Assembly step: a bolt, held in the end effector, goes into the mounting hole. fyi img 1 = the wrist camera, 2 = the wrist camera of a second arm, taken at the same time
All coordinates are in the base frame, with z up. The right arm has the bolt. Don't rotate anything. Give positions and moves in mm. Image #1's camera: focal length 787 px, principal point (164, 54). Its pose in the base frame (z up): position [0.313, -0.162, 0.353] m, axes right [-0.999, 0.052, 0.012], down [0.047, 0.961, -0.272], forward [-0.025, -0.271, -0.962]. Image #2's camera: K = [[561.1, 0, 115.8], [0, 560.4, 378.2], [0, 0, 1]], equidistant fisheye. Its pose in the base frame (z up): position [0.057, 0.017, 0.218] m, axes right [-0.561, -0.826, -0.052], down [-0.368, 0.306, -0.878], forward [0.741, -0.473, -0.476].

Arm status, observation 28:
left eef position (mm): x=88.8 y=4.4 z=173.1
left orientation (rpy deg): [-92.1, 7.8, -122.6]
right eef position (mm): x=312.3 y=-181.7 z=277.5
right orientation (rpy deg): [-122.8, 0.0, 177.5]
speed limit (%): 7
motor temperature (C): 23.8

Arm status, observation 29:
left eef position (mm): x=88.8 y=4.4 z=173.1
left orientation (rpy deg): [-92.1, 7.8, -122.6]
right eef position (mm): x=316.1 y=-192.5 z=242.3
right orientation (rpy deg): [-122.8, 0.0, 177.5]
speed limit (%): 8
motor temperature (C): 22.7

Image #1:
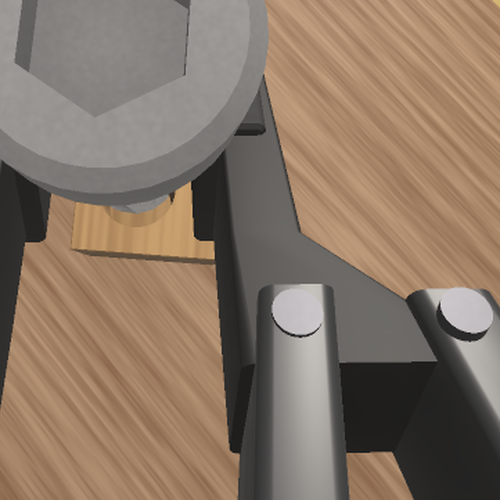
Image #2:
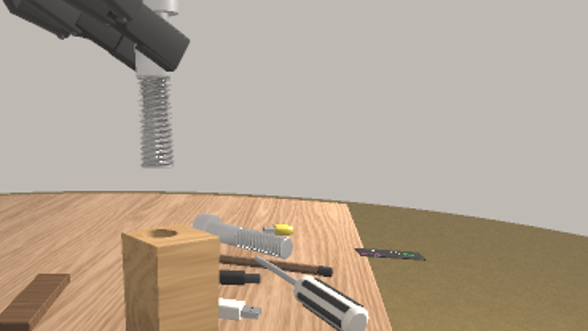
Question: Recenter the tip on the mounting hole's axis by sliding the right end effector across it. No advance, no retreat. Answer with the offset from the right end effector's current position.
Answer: x=0.3 y=-0.4 z=0.0

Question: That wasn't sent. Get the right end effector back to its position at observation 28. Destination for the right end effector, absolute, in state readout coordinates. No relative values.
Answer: x=312.3 y=-181.7 z=277.5

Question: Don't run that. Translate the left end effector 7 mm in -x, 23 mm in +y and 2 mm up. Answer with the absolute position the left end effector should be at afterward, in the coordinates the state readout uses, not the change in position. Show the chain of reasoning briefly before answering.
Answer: Now at x=88.8 y=4.4 z=173.1
Move by x=-7.0 y=23.0 z=2.0
x: 88.8 - 7.0 = 81.8
y: 4.4 + 23.0 = 27.4
z: 173.1 + 2.0 = 175.1
Final answer: x=81.8 y=27.4 z=175.1
